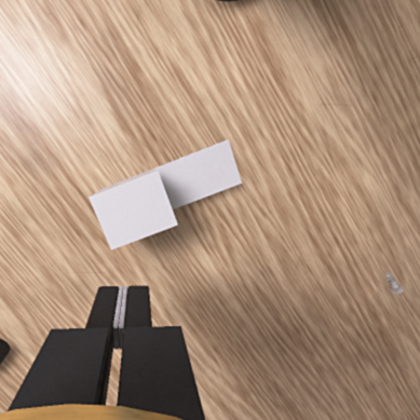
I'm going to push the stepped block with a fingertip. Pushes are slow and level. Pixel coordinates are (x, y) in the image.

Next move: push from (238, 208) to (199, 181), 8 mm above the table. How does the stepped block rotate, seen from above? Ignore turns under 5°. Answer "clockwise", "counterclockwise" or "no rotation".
counterclockwise
